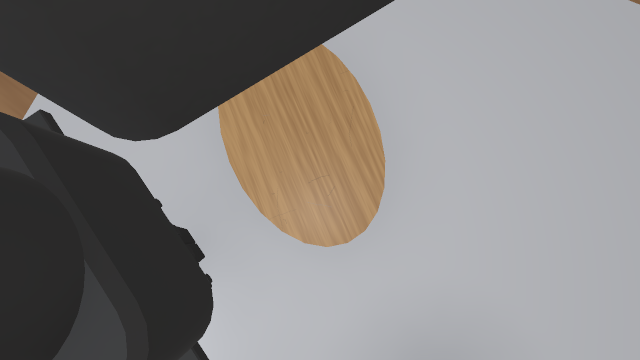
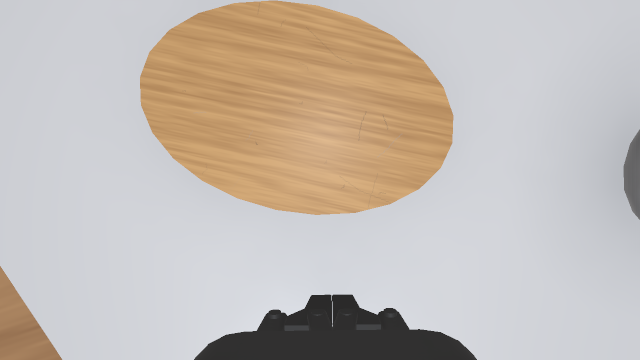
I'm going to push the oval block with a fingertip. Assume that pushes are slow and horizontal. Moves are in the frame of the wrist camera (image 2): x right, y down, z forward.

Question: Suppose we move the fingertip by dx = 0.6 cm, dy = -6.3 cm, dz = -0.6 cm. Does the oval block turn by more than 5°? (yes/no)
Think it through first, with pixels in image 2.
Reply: The push goes from (332, 309) to (349, 155).
In image 2, it goes mostly up.
The center of mass is at (298, 112).
The push's line passes right of the center of mass.
Pushing up, right of the center of mass, turns it counterclockwise.
Answer: yes
